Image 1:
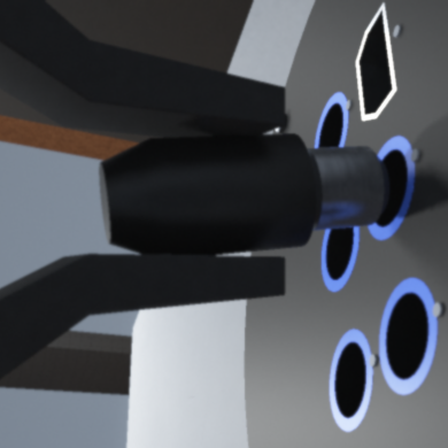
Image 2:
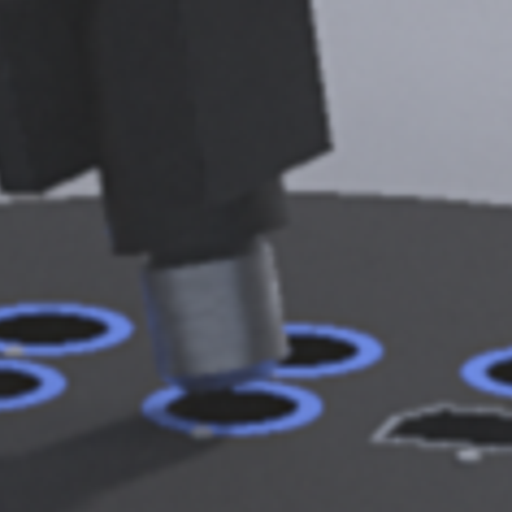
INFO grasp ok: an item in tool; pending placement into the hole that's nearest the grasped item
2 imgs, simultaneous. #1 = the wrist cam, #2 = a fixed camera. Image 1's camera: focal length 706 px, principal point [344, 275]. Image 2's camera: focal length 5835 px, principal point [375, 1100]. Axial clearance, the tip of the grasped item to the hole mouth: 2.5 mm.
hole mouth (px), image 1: [388, 188]
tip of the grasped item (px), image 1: [377, 185]
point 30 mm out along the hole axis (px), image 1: [209, 152]
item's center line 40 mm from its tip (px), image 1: [121, 202]
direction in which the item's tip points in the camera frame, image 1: [0.92, -0.11, 0.38]
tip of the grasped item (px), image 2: [226, 383]
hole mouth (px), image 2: [232, 407]
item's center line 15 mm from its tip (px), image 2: [199, 228]
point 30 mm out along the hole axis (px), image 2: [229, 100]
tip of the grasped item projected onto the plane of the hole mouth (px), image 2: [226, 408]
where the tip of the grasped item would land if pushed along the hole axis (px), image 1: [390, 188]
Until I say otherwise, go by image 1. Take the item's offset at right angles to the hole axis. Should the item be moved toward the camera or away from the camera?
away from the camera
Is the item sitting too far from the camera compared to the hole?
No
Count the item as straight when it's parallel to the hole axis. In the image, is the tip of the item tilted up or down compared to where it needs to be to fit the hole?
up
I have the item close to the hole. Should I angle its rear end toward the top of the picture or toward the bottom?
Top
